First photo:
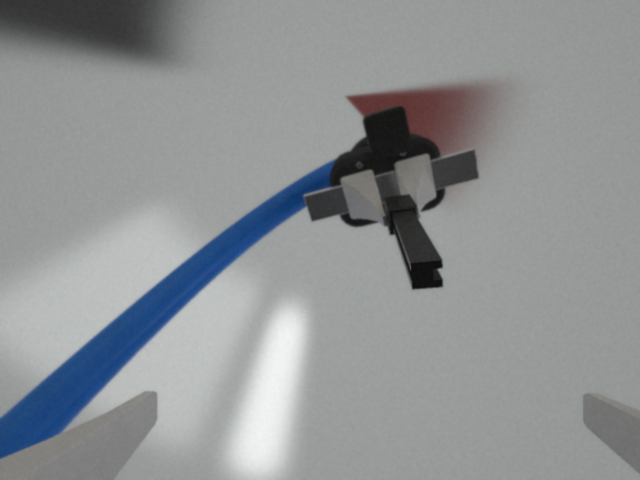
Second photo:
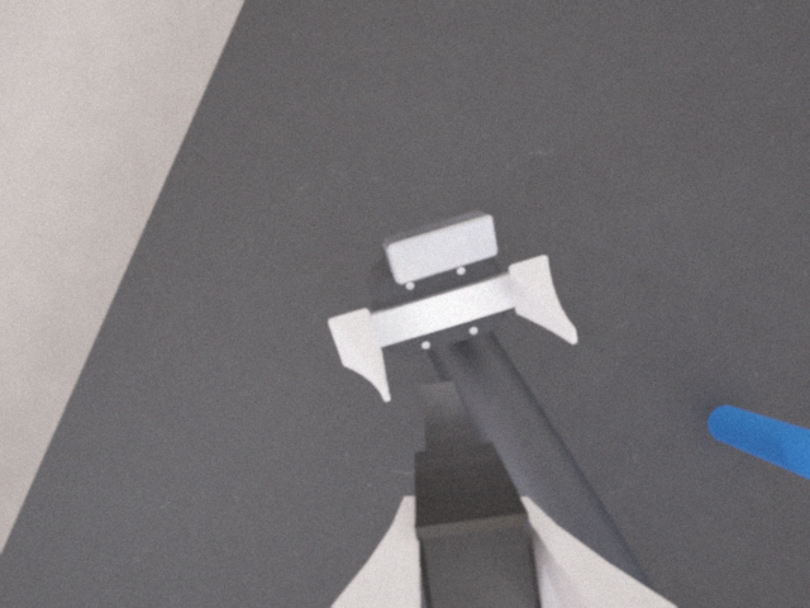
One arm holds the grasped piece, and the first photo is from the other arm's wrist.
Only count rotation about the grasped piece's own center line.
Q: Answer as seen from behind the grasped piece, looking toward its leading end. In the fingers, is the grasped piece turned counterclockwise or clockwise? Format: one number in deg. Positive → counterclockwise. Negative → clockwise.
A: 8
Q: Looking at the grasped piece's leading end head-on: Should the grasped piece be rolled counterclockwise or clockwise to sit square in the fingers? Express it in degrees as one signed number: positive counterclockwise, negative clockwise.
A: 8
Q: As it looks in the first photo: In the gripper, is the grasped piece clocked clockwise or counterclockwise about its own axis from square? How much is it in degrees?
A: 8 degrees clockwise
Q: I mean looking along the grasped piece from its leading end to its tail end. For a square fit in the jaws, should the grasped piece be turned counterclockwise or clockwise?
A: Counterclockwise
